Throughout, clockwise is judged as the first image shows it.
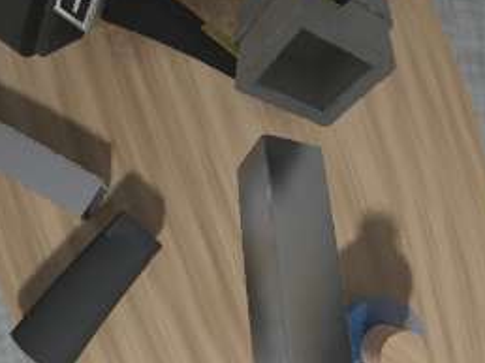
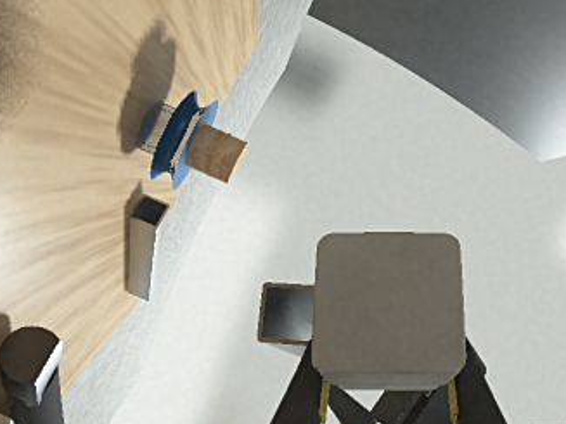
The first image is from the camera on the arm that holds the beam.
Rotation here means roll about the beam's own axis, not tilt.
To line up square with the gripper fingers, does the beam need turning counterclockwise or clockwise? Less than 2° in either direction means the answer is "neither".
Counterclockwise
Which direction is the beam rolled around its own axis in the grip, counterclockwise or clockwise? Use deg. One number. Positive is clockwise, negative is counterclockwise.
31
